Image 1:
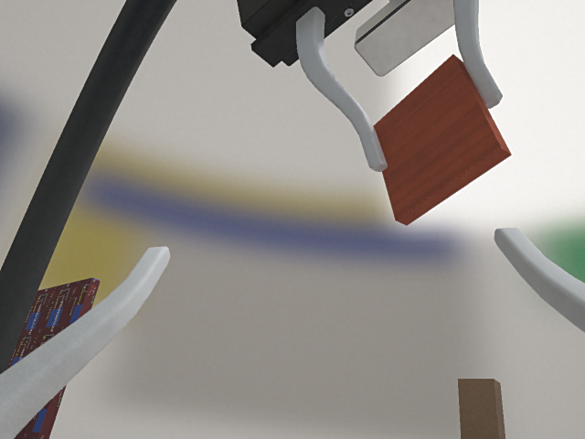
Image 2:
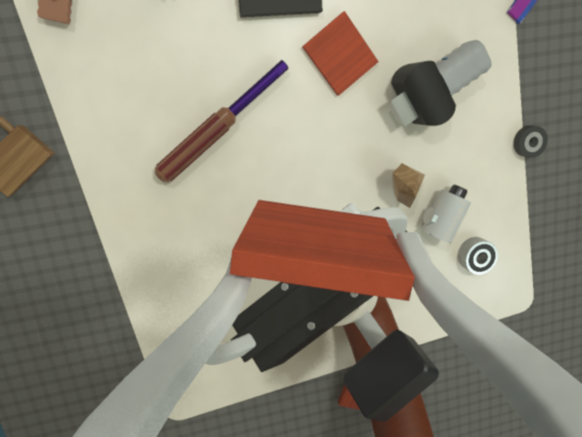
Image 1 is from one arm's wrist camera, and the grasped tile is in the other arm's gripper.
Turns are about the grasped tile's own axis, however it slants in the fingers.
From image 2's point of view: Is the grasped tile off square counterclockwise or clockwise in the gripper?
Clockwise
